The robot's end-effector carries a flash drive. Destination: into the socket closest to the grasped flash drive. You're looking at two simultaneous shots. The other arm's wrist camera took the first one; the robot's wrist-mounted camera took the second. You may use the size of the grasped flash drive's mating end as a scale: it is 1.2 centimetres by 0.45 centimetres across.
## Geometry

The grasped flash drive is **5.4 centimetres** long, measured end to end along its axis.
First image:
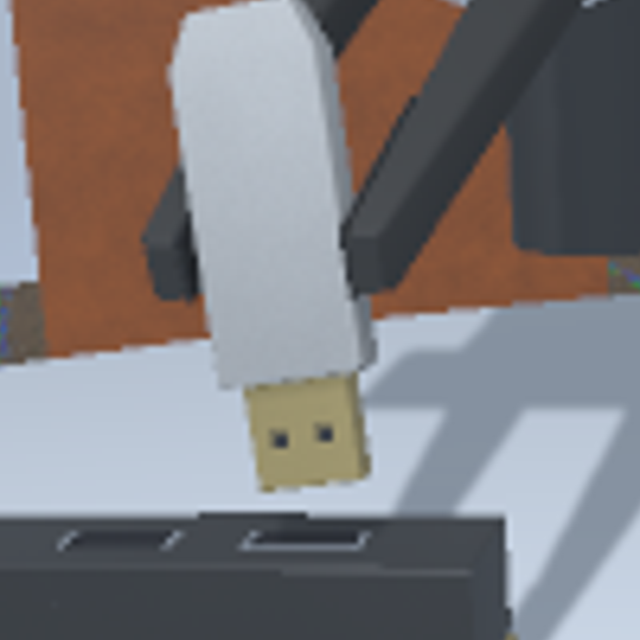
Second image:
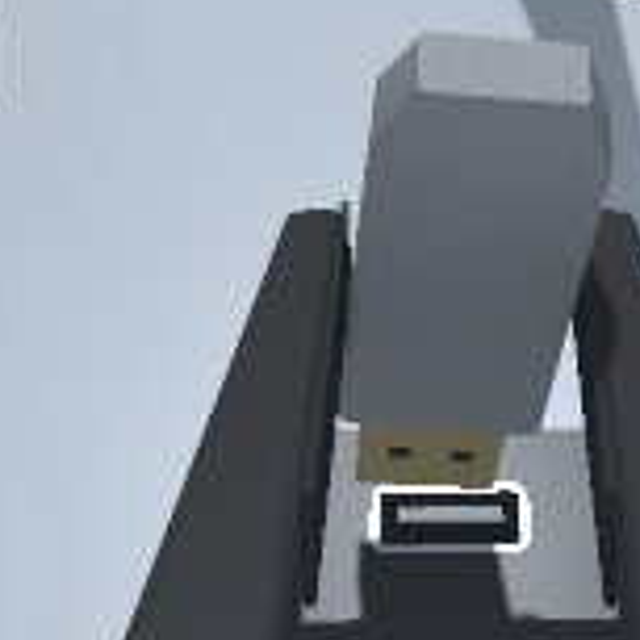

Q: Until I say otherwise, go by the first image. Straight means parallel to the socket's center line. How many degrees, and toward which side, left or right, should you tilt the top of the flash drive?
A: 4 degrees, right
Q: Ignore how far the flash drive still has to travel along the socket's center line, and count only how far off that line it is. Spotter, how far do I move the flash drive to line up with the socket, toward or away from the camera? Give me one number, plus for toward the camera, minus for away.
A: -1.4 mm
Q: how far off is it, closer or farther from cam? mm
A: closer, 1.4 mm
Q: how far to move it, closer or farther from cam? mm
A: farther, 1.4 mm
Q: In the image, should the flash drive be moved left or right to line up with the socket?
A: Left
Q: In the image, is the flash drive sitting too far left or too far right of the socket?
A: Right
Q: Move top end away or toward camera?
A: toward
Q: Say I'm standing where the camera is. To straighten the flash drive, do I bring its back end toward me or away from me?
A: Toward
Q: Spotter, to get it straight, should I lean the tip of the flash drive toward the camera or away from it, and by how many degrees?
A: Away from the camera, 9°
